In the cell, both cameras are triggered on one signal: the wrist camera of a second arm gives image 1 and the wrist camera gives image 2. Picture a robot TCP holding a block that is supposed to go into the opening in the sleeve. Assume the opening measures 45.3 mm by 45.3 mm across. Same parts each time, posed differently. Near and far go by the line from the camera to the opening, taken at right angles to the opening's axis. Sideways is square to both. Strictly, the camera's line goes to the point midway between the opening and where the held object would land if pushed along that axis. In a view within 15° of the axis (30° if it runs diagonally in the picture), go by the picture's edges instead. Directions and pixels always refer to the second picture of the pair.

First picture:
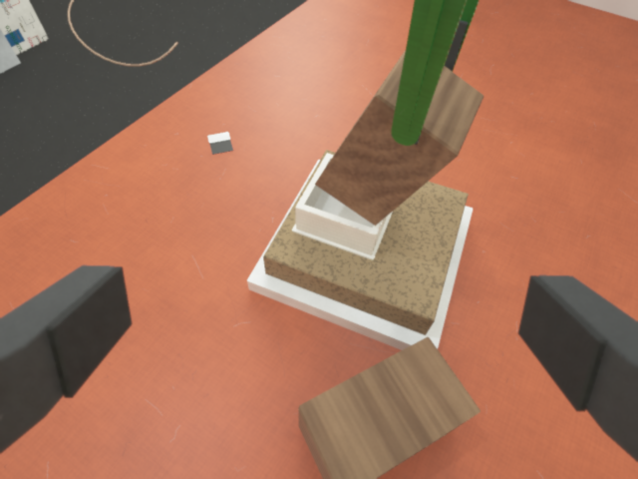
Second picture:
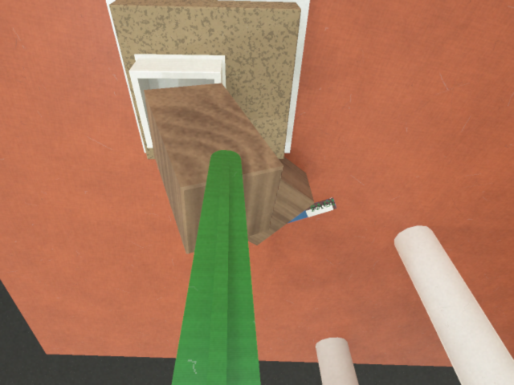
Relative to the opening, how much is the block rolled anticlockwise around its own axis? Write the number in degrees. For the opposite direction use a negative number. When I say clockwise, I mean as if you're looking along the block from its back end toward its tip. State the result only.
-4
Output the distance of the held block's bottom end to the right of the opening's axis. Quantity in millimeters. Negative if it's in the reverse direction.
+4.0
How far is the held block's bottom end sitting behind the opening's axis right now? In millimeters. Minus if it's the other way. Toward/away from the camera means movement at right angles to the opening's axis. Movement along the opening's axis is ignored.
-2.7
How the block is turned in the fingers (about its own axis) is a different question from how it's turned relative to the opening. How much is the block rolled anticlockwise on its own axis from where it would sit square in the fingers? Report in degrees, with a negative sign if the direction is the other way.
+1
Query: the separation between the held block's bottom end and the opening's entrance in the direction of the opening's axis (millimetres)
10.4 mm

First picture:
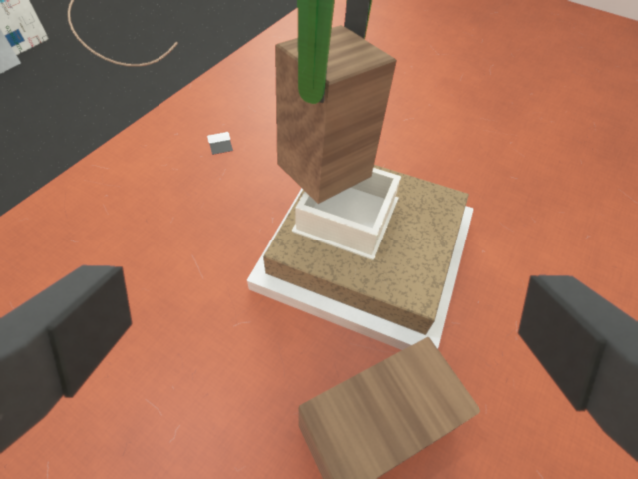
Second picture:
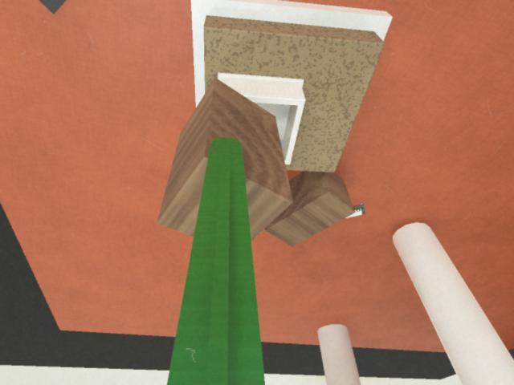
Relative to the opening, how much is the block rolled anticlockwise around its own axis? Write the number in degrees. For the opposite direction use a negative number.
-30
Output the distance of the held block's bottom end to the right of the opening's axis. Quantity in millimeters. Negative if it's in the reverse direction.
-20.4
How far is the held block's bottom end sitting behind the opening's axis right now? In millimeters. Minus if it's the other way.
-9.0
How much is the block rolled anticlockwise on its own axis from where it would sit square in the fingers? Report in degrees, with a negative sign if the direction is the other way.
-30
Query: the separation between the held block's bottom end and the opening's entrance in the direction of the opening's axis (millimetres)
2.3 mm

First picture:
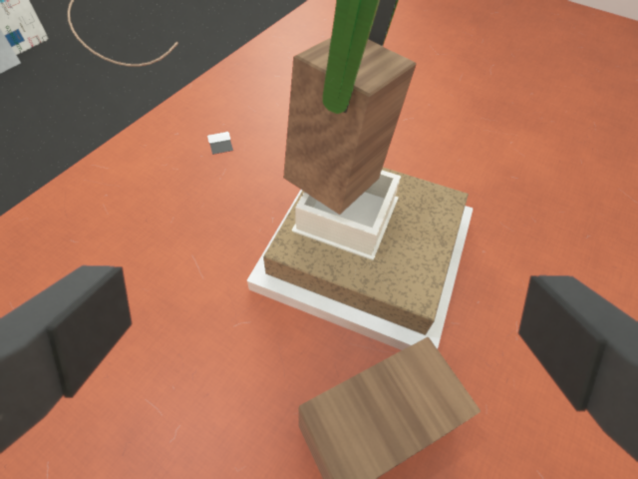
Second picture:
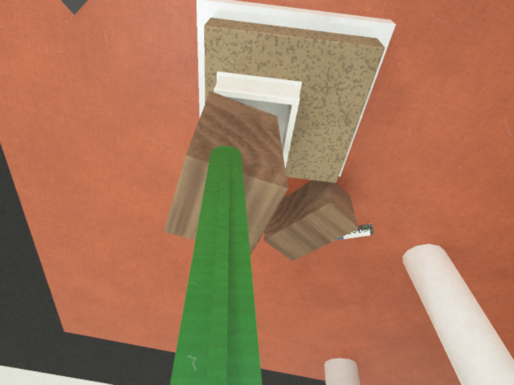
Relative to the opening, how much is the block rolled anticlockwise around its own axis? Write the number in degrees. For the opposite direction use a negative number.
-16
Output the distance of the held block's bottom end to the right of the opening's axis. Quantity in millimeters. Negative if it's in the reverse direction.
-12.8
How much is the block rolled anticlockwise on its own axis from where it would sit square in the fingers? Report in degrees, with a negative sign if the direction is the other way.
-16
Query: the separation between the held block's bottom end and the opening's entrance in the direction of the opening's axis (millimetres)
5.1 mm

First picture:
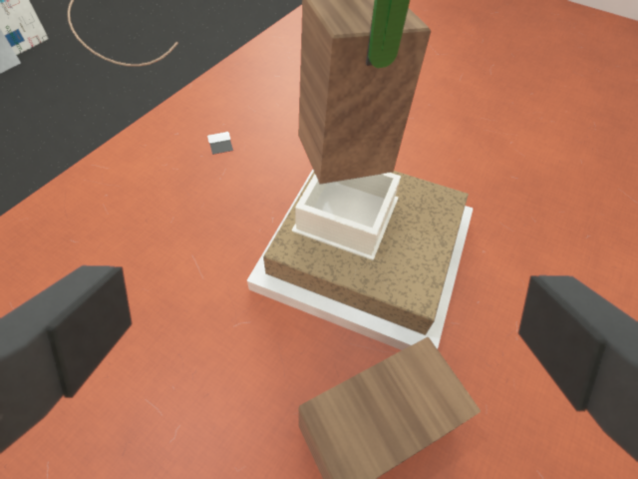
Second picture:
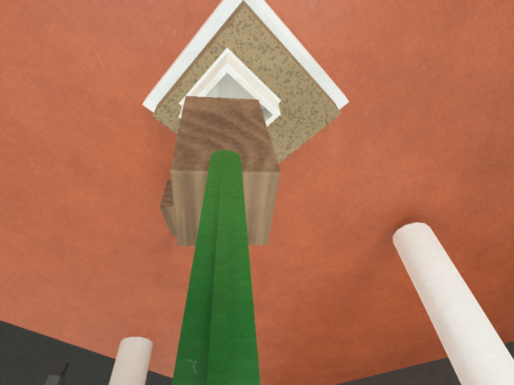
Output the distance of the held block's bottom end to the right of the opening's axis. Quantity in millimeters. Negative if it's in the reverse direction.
-5.2
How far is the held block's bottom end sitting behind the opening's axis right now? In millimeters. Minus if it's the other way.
-4.4
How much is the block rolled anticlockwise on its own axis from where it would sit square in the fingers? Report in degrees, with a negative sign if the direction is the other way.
0
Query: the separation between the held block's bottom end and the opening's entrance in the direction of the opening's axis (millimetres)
28.6 mm

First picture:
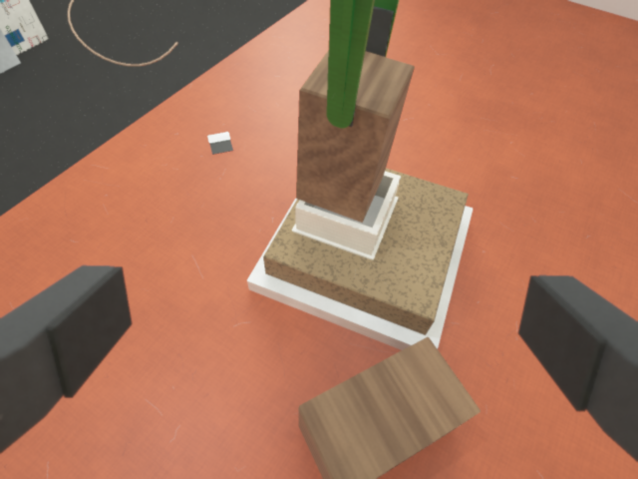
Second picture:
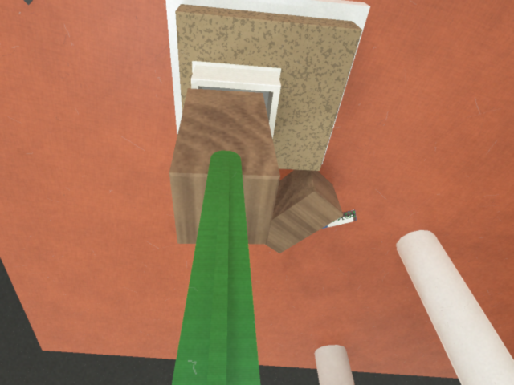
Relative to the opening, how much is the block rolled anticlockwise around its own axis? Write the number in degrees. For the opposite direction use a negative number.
0
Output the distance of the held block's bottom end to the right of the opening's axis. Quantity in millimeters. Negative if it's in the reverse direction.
-6.2
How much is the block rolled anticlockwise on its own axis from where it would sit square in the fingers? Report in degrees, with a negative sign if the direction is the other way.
0
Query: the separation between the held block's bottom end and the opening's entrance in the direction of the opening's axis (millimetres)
1.1 mm
